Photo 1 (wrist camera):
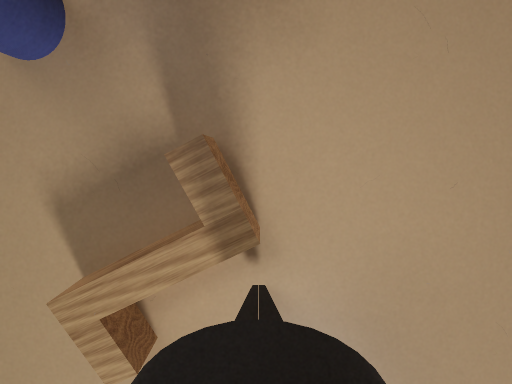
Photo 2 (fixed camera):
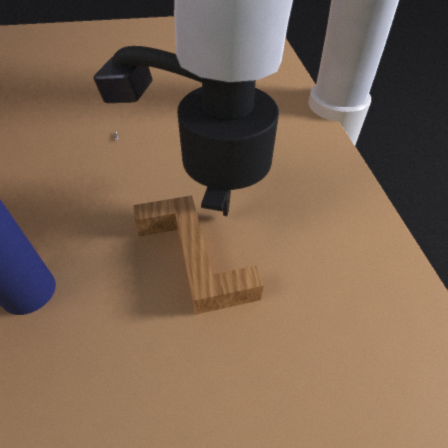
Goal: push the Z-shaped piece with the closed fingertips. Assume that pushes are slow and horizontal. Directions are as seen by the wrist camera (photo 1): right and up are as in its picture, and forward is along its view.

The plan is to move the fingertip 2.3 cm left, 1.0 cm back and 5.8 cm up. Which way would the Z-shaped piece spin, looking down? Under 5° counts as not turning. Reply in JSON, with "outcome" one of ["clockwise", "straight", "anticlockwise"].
{"outcome": "anticlockwise"}

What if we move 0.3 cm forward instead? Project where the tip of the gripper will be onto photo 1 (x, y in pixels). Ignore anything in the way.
(258, 285)

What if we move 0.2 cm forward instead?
(258, 285)
